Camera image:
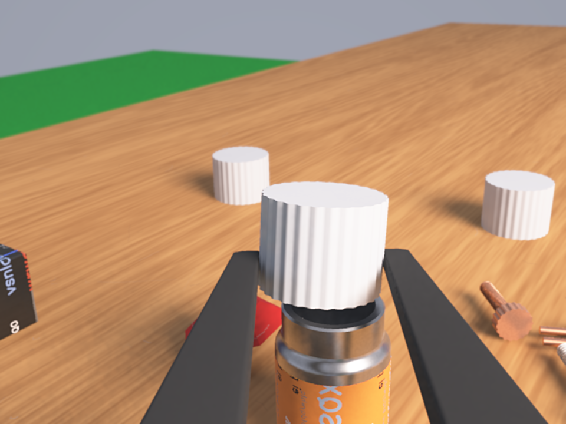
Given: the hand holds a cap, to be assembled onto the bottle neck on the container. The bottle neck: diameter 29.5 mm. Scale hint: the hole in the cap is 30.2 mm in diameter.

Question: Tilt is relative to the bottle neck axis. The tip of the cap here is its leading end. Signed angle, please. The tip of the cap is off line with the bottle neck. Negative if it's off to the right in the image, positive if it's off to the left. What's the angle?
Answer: 3°
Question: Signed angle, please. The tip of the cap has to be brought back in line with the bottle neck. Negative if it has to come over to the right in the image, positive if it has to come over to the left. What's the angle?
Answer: -3°
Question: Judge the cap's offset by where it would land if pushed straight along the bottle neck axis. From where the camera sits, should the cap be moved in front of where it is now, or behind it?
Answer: in front
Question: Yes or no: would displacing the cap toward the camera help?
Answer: Yes
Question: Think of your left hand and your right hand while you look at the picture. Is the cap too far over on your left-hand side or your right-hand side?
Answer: It's too far over on the left-hand side.
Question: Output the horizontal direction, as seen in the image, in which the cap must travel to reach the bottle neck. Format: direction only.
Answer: right
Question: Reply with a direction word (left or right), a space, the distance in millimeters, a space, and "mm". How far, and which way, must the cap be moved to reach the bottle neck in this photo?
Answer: right 3.9 mm
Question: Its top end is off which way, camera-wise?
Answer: Away from the camera.
